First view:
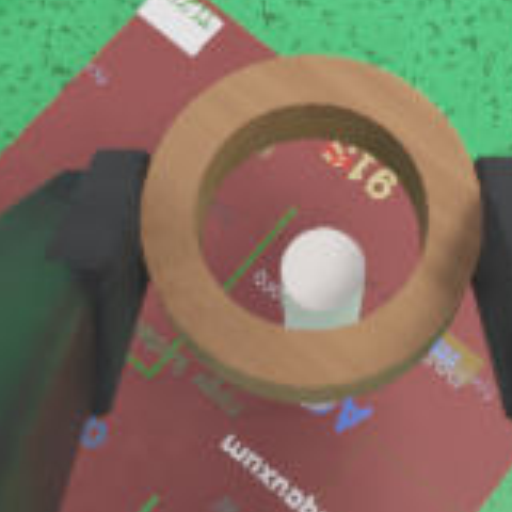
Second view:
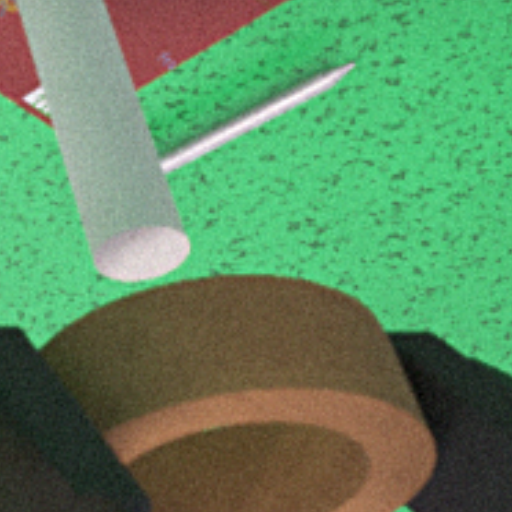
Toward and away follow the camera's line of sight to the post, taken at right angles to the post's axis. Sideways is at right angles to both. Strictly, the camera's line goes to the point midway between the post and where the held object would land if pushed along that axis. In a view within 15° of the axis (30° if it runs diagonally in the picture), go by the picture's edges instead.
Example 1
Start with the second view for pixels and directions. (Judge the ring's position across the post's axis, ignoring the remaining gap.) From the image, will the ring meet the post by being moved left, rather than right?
Yes
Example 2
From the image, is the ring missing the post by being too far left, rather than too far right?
No
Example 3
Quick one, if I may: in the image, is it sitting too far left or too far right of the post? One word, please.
right
